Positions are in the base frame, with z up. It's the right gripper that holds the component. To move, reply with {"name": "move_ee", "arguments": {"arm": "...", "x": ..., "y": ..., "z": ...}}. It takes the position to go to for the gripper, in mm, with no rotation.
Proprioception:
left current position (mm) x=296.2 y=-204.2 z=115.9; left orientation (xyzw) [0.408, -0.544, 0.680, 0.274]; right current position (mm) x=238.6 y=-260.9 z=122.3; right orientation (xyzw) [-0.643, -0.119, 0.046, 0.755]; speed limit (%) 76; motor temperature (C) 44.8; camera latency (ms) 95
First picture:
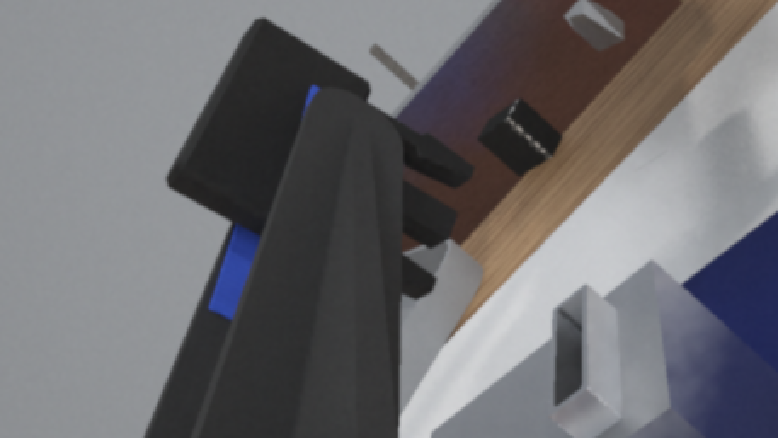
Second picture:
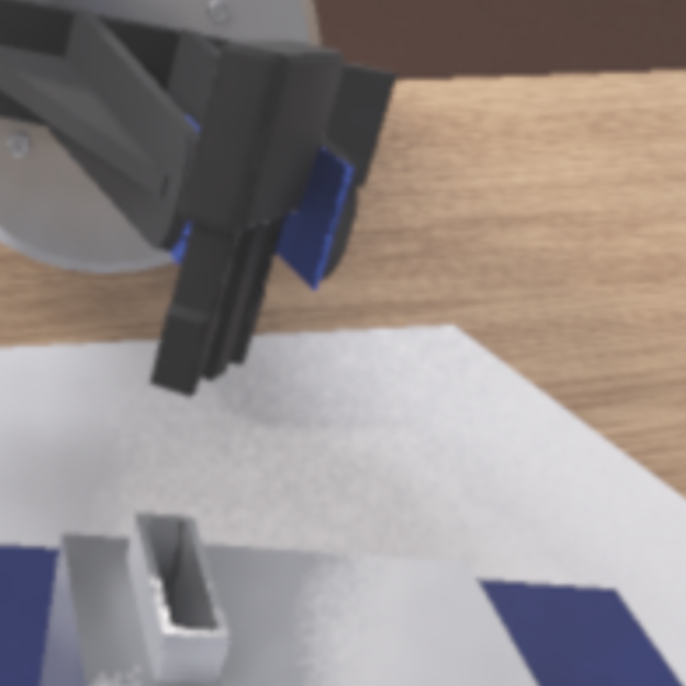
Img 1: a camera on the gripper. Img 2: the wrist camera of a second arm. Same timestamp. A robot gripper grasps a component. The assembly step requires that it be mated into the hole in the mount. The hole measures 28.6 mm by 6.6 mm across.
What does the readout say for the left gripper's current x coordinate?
296.2
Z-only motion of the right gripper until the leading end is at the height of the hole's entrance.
{"name": "move_ee", "arguments": {"arm": "right", "x": 238.6, "y": -260.9, "z": 91.2}}
